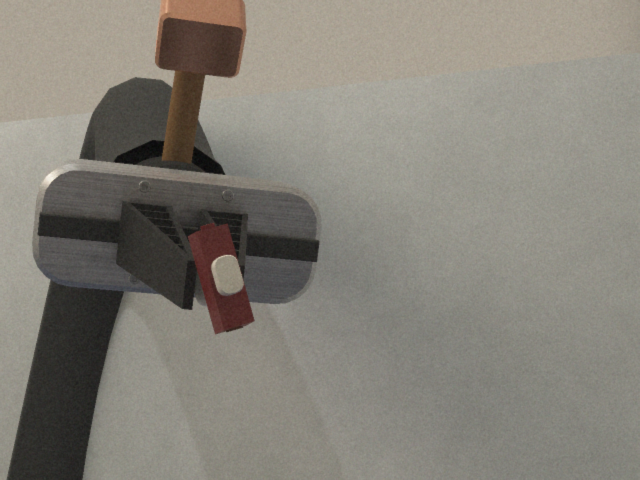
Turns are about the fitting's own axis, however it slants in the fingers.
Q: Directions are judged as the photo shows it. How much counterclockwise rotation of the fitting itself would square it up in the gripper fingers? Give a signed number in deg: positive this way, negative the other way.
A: -20.2
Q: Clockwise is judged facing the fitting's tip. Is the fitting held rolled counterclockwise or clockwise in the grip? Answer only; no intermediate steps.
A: Counterclockwise
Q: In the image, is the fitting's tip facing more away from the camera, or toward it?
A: Toward
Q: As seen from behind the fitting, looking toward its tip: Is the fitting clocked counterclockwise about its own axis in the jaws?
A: No
